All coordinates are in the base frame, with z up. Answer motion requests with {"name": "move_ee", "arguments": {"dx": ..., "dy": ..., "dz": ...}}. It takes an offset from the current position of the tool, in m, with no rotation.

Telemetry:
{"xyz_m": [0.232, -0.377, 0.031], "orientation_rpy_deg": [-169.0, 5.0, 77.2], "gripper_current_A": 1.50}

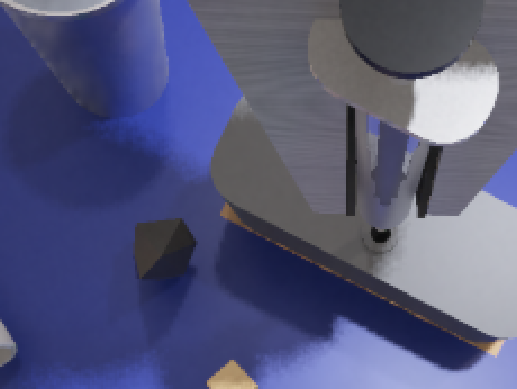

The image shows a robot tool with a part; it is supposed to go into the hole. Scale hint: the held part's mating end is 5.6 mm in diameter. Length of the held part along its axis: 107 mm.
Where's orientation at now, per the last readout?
[-169.0, 5.0, 77.2]
